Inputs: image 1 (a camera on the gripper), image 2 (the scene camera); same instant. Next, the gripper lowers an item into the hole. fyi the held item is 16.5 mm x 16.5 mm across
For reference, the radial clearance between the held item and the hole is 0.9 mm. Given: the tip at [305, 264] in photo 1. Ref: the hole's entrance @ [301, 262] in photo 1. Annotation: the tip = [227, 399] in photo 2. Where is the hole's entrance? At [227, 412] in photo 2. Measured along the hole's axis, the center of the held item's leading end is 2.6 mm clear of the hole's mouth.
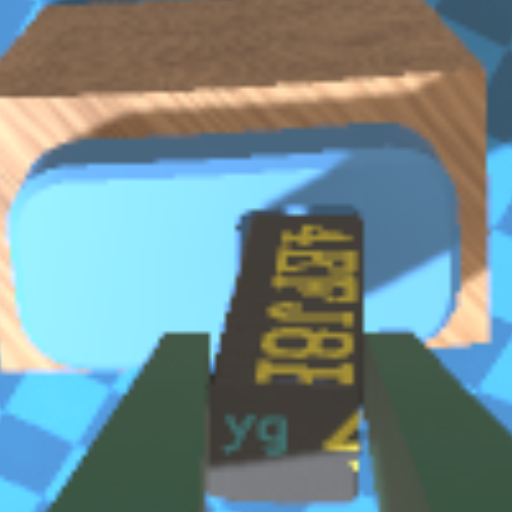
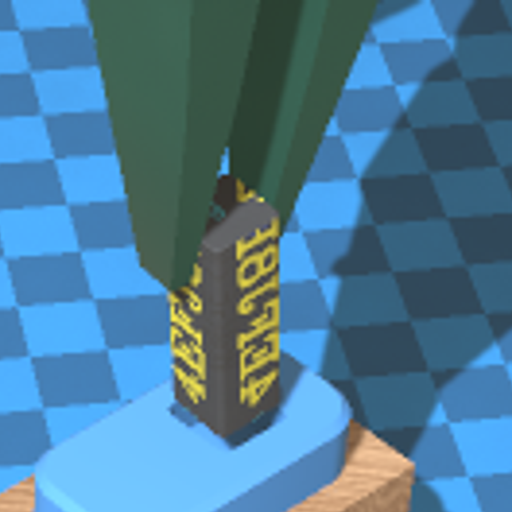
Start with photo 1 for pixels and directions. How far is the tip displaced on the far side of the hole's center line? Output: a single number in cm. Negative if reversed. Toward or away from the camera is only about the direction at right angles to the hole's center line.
-0.1

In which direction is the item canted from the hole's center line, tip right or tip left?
Right

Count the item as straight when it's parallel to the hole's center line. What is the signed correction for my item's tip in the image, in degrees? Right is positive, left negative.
-6.2°
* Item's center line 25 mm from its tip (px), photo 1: [296, 341]
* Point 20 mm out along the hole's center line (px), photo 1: [309, 320]
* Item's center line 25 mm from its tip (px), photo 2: [224, 309]
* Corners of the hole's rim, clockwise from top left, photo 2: [164, 409], [228, 371], [290, 416], [225, 455]
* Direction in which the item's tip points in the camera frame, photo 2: [0.05, 0.58, 0.82]
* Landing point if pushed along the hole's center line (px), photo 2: [226, 409]
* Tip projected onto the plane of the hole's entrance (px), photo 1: [304, 257]

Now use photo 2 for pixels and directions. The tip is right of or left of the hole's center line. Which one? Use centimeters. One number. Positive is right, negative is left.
0.0
